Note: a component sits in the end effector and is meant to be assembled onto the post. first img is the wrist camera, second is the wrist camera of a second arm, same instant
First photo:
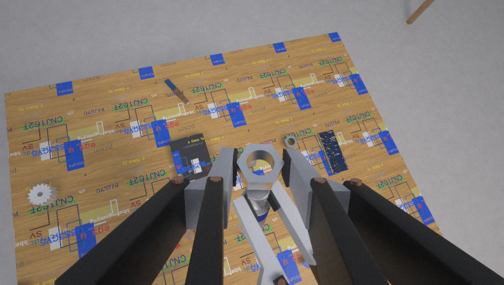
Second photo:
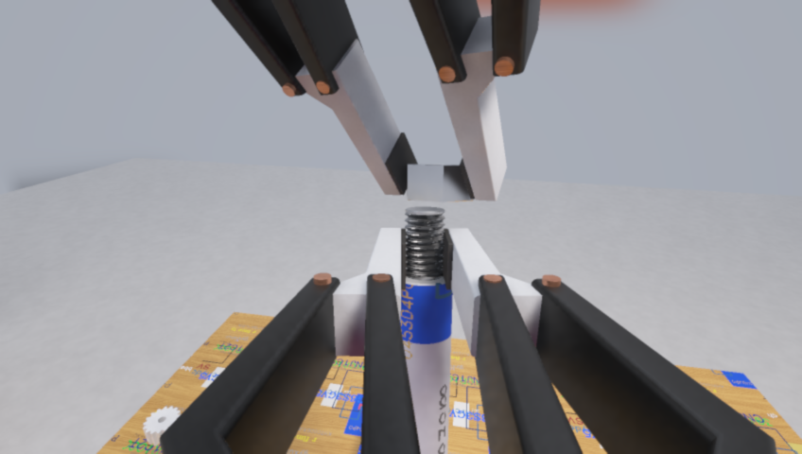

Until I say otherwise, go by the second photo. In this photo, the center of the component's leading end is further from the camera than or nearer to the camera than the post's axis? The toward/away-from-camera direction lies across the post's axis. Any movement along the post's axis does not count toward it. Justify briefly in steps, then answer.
The second photo: leading end at [438, 198], post at [425, 208]
The first photo: leading end at [259, 171], post at [257, 188]
Let g be the gap along the axis, d the offset away from the second photo's camera, and s the offset to the right in the second photo
s ≈ 5.3 mm
In the second photo it looks 4.2 mm out along the axis: 0.99 g + 0.13 d = 4.2
In the first photo it looks 11.1 mm out along the axis: 0.33 g + 0.78 d + 0.53 s = 11.1
Solving: g = 3.0 mm, d = 9.4 mm
=> Further
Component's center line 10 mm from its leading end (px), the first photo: [260, 164]
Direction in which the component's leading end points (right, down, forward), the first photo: [-0.03, 0.49, 0.87]
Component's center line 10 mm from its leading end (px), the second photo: [439, 173]
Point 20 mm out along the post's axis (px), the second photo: [426, 156]
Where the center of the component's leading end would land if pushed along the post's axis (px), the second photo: [438, 206]
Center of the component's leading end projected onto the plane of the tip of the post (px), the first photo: [259, 172]
